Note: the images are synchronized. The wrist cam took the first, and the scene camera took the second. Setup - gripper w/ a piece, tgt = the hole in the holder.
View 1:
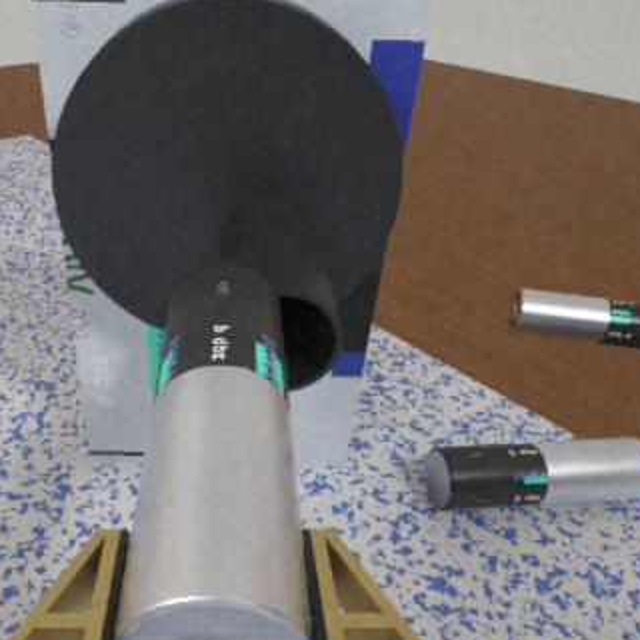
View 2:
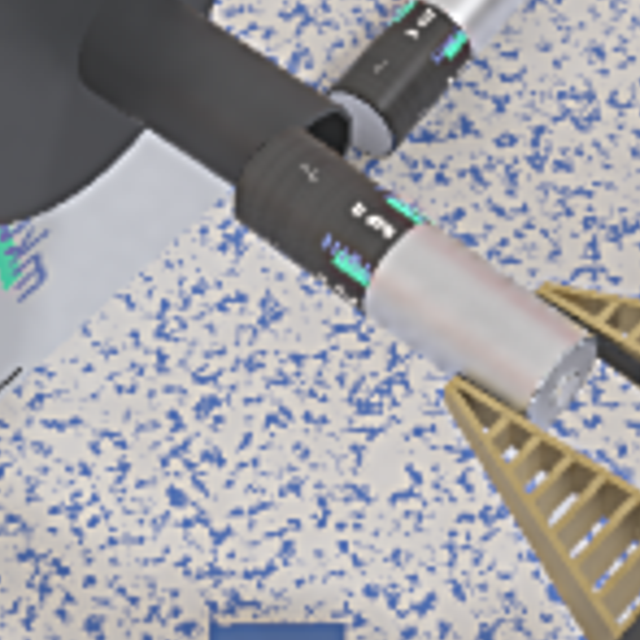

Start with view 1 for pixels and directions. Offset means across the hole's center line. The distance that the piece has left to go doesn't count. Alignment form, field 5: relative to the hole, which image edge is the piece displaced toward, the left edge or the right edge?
Left edge
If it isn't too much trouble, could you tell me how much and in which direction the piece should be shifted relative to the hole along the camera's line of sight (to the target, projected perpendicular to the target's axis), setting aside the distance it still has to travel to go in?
9.1 mm away from the camera
